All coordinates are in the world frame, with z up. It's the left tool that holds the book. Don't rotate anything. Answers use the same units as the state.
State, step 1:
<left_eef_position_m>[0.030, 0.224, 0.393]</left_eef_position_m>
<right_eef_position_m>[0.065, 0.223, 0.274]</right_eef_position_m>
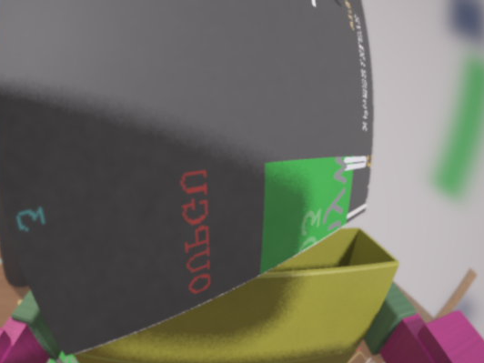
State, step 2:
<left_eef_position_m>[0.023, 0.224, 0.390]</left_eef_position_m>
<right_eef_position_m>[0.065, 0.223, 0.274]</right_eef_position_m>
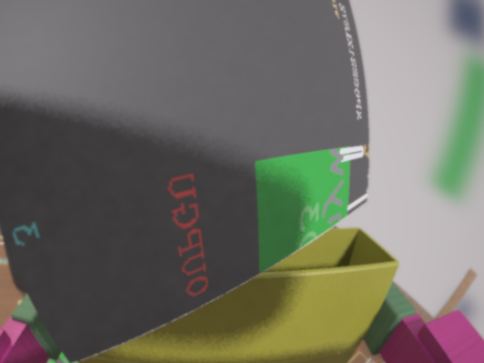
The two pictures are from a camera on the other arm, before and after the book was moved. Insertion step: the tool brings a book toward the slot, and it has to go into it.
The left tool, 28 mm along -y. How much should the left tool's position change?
[0.000, -0.028, 0.000]
